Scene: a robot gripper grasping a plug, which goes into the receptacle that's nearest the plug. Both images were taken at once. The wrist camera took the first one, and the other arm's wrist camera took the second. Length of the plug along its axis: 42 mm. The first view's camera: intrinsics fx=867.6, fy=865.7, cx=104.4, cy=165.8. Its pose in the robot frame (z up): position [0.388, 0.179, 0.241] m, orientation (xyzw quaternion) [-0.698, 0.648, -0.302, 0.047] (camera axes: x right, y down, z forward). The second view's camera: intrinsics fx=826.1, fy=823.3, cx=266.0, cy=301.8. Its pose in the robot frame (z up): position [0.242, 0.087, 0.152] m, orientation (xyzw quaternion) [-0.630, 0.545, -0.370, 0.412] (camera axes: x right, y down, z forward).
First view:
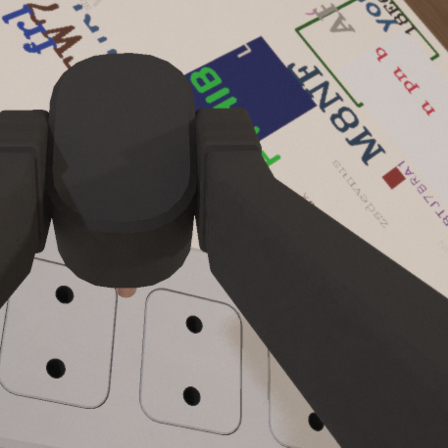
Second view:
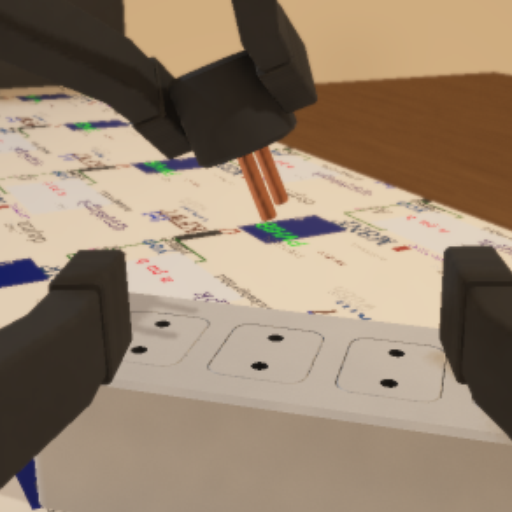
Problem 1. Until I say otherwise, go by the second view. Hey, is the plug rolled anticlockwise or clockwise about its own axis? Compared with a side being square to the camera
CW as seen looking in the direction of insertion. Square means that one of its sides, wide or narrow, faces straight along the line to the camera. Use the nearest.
Clockwise
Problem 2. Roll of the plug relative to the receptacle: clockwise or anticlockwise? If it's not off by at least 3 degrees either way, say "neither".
Anticlockwise
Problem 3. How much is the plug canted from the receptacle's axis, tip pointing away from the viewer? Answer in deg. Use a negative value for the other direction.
-7
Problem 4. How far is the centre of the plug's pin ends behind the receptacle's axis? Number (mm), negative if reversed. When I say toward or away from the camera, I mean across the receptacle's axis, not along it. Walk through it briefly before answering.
The second view: tip at [276, 210], receptacle at [268, 351]
The first view: tip at [126, 247], receptacle at [60, 330]
Let g be the gap along the axis, d the offset away from the second view's camera, and s the offset to the right in the second view
s ≈ 1.5 mm
In the second view it looks 38.9 mm out along the axis: 0.9 g + 0.44 d = 38.9
In the first view it looks -3.2 mm across the axis (down is positive): -0.78 d + 0.63 s = -3.2
Solving: g = 40.6 mm, d = 5.3 mm
=> 5.3
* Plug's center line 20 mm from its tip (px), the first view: [124, 199]
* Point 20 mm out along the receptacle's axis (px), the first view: [88, 303]
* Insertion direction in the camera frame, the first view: [-0.36, 0.46, 0.81]
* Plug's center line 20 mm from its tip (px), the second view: [249, 142]
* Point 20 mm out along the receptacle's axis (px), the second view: [269, 287]
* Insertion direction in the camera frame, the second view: [-0.02, 0.92, 0.39]
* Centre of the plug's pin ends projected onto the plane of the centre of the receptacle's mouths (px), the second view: [273, 343]
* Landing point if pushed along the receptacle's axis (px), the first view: [63, 309]
